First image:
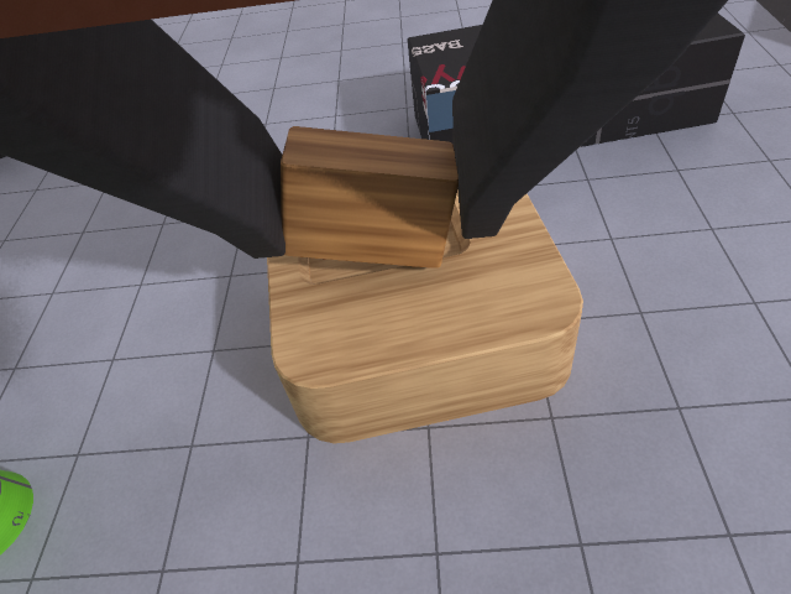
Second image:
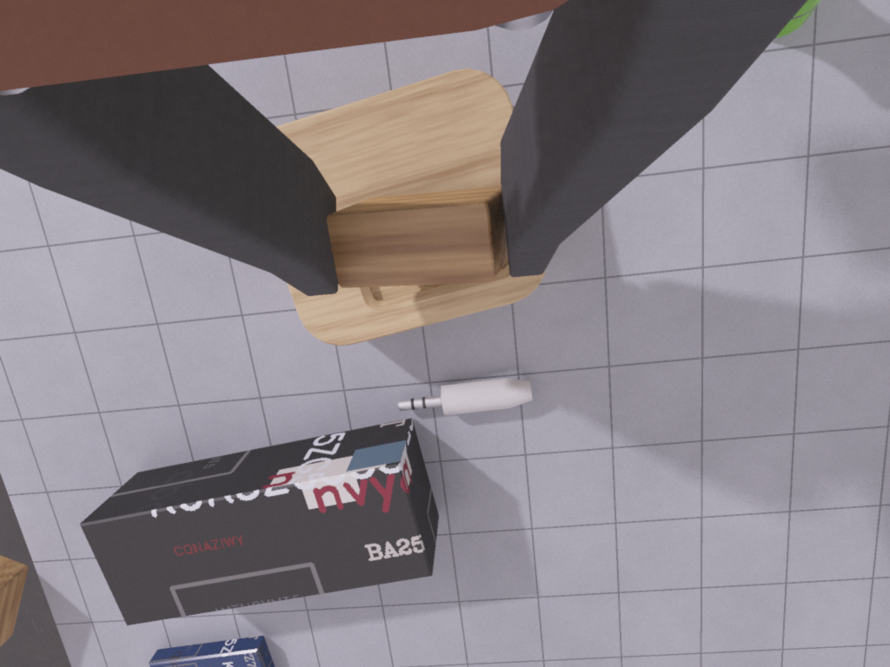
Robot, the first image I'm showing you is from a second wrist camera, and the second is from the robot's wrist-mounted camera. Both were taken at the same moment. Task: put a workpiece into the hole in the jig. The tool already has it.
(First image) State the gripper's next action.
Swing the workpiece's rear end 13.7 deg to the left and 2.9 deg toward the viewer, pivoting on its leading end. Roll it 9.8 deg anticlockwise, as seen from its rear end. Move the workpiece 4.0 mm to the right and 6.6 mm away from the viewer. Then push it straight in.
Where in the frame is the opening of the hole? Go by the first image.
(380, 238)
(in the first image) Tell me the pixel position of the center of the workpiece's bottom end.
(363, 240)
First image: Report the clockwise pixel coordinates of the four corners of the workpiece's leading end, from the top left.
(290, 213), (436, 226), (441, 269), (281, 256)
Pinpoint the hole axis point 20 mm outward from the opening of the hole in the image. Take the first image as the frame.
(368, 170)
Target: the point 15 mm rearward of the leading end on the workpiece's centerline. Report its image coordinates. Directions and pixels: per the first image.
(368, 183)
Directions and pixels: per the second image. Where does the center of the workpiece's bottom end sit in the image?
(438, 226)
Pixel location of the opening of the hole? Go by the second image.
(431, 253)
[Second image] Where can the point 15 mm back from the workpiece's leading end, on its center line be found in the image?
(419, 240)
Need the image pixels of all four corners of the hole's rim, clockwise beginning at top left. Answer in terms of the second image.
(351, 238), (493, 198), (511, 268), (373, 305)
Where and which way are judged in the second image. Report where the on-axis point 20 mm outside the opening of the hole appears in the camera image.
(424, 266)
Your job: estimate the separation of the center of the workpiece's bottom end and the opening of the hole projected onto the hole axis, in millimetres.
6.1
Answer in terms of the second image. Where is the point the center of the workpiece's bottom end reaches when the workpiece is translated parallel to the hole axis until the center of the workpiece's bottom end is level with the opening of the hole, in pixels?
(440, 223)
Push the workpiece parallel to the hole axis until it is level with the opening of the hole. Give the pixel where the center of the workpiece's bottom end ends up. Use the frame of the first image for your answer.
(367, 259)
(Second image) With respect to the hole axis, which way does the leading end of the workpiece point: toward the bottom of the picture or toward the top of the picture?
up
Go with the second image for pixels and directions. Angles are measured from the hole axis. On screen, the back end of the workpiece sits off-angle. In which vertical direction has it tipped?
Down
